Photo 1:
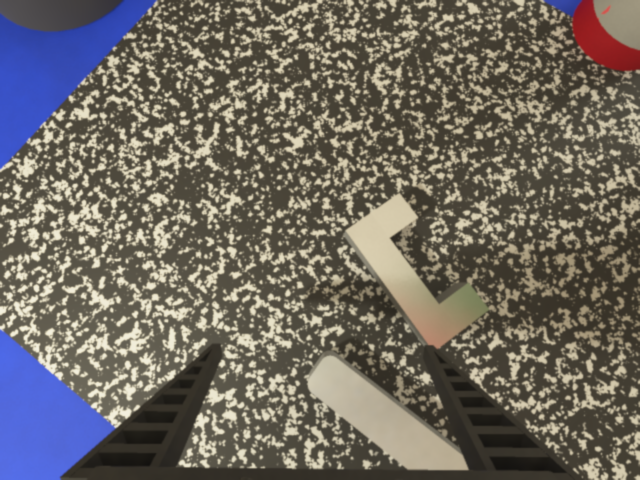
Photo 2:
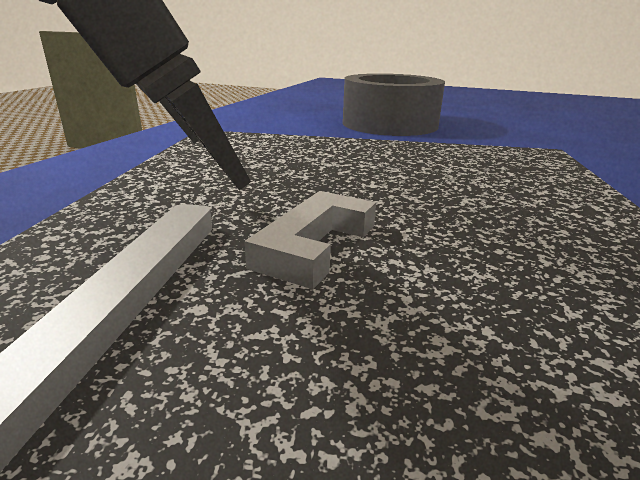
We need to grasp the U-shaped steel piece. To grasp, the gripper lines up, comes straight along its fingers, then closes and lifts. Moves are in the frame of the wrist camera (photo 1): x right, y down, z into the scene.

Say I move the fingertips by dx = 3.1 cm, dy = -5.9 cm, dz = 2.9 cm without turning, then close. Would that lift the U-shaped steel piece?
No.

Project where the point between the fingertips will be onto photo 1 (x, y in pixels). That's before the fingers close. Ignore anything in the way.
[382, 214]
